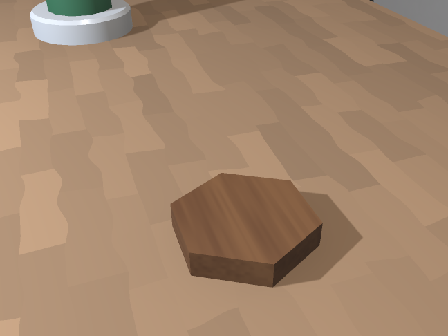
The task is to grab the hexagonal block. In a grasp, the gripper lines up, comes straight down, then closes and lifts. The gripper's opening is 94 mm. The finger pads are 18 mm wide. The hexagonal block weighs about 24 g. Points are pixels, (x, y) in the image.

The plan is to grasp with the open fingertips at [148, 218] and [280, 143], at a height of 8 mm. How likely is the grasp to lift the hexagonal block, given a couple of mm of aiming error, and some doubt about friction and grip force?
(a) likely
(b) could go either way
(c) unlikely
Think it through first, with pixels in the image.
Way in: clear.
The fingers overlap it by 5 mm from their tips.
They only catch its edge, so the first finger pushes it aside.
Answer: c
